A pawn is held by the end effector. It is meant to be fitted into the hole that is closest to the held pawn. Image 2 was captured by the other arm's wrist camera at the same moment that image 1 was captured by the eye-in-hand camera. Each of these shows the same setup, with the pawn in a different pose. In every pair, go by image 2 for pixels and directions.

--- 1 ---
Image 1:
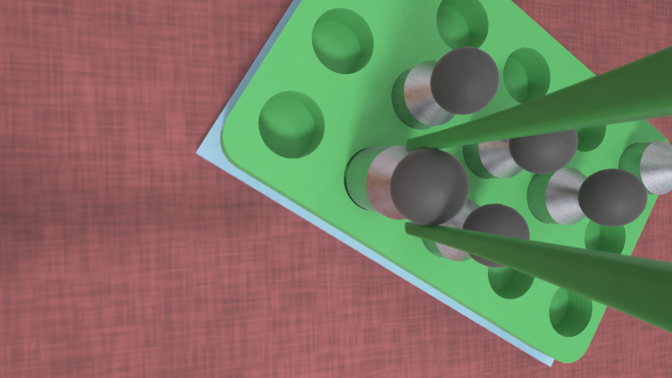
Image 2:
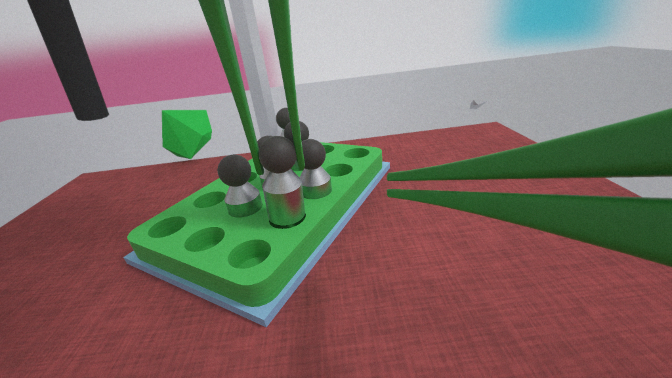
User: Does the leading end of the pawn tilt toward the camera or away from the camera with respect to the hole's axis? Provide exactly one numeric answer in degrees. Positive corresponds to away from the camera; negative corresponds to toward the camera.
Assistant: 4.2
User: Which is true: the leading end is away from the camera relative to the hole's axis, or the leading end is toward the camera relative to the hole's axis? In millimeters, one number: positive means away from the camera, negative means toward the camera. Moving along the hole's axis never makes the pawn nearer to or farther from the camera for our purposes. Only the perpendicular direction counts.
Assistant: 0.0
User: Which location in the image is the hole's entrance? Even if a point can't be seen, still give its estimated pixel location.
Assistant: (287, 217)

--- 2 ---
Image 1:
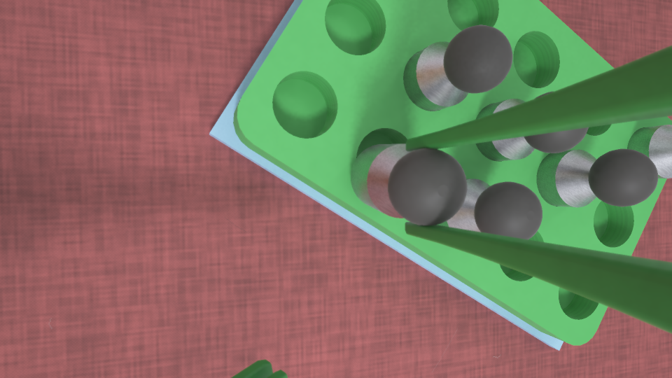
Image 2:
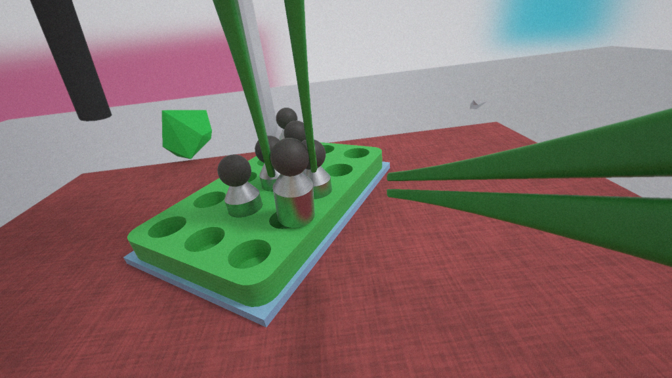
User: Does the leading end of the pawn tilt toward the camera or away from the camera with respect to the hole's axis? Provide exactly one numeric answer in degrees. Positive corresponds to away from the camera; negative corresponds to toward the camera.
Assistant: 7.7
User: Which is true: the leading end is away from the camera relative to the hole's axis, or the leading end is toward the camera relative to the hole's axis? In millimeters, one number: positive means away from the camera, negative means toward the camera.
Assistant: -4.3
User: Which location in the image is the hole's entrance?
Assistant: (287, 217)

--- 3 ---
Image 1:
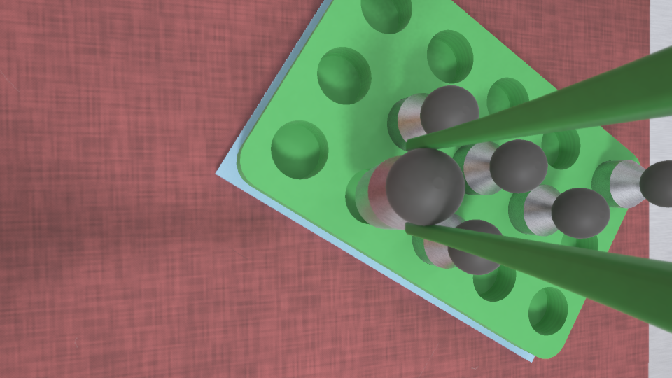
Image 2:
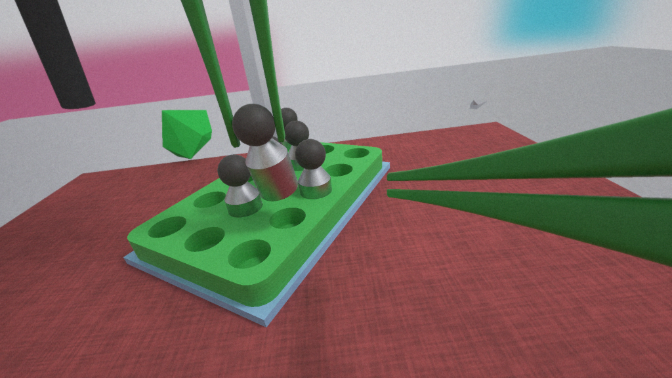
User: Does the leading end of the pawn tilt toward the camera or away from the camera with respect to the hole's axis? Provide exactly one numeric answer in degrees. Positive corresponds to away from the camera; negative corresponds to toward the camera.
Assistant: 9.0
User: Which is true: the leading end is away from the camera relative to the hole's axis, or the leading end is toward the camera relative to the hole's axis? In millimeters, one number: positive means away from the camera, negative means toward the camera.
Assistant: -4.3
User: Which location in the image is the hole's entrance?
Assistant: (287, 217)

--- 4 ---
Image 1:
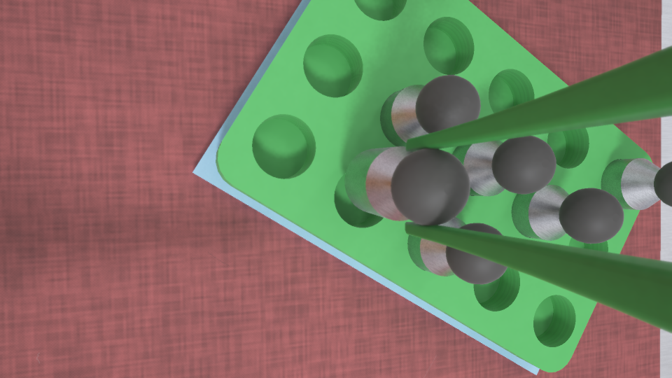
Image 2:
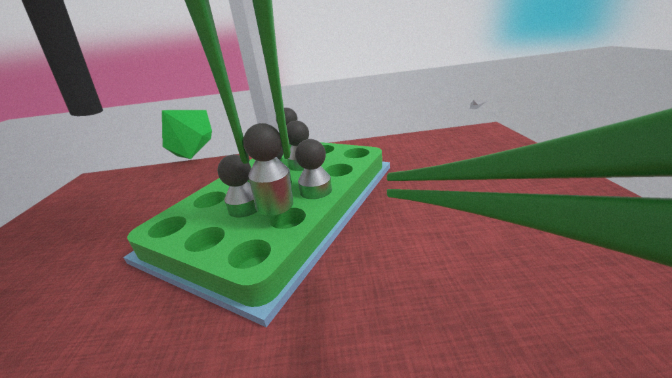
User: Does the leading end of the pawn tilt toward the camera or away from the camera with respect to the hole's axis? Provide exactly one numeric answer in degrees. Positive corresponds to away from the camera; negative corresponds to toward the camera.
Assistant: 2.9
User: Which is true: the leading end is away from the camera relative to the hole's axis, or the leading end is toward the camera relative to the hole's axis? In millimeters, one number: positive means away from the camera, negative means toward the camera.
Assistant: 1.9
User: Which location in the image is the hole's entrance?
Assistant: (287, 217)

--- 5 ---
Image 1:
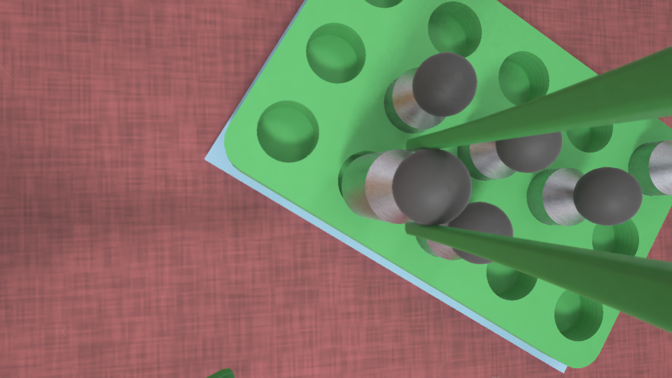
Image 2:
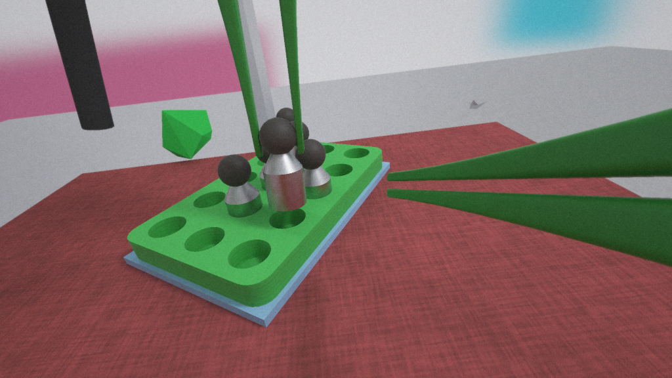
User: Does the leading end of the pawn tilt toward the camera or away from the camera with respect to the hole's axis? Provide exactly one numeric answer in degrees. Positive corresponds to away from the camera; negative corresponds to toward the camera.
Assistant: -6.0
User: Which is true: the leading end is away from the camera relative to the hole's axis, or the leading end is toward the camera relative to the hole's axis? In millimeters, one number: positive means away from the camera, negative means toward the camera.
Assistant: -2.3
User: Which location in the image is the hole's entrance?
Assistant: (287, 217)

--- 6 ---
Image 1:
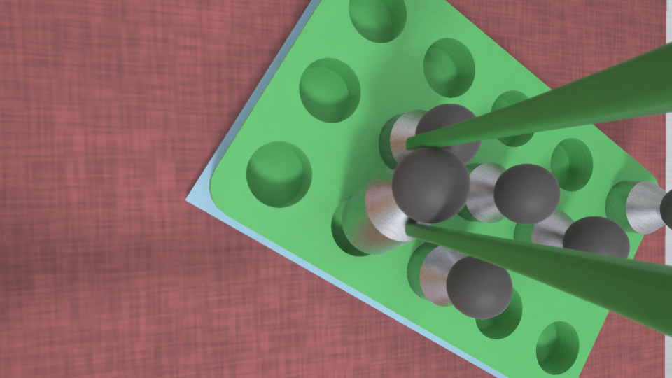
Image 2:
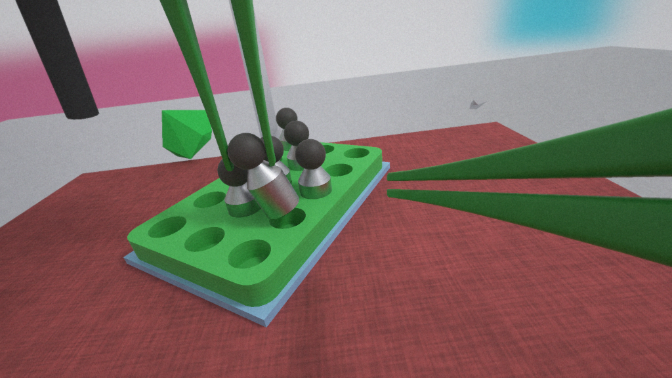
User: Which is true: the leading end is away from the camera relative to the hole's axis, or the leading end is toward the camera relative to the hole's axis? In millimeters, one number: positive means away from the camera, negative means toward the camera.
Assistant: 1.7
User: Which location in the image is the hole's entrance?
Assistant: (287, 217)
